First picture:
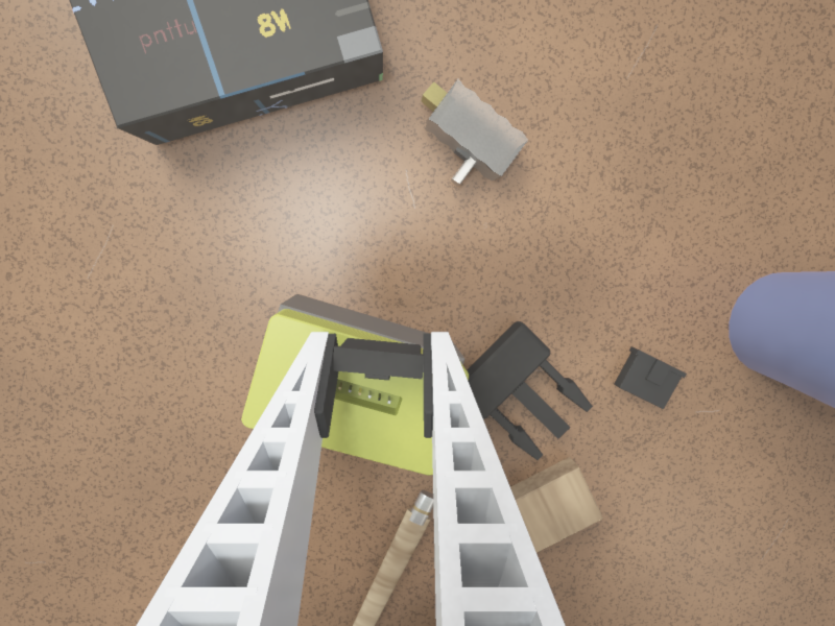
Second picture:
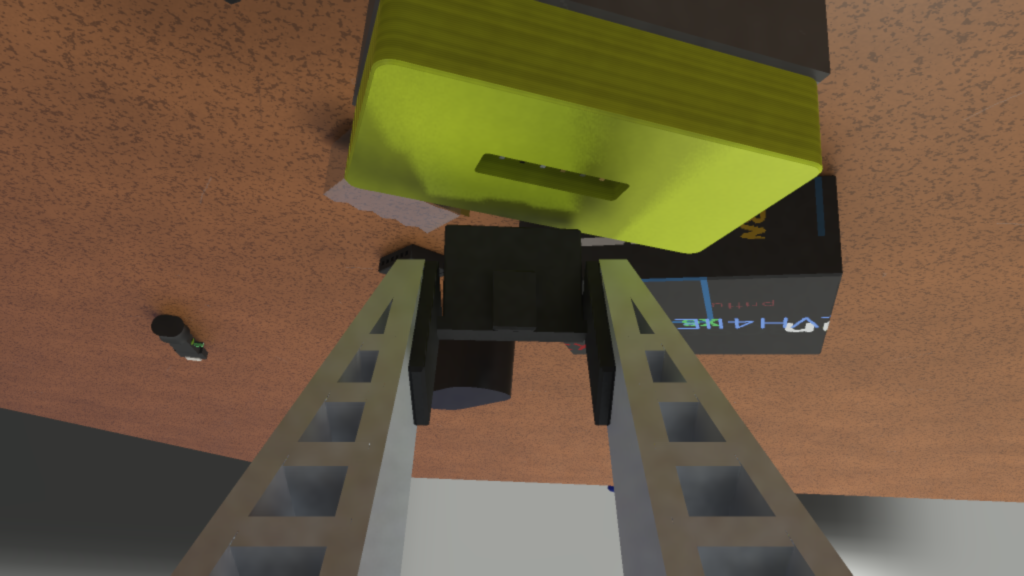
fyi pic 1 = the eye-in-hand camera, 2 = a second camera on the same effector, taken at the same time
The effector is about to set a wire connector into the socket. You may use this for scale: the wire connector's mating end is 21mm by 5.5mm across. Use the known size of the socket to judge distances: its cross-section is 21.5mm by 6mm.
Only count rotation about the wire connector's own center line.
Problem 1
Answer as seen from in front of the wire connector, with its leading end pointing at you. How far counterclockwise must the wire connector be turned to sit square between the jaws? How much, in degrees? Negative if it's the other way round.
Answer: -6

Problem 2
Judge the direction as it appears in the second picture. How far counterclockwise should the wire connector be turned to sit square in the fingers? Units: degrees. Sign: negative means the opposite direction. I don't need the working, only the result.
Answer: 6
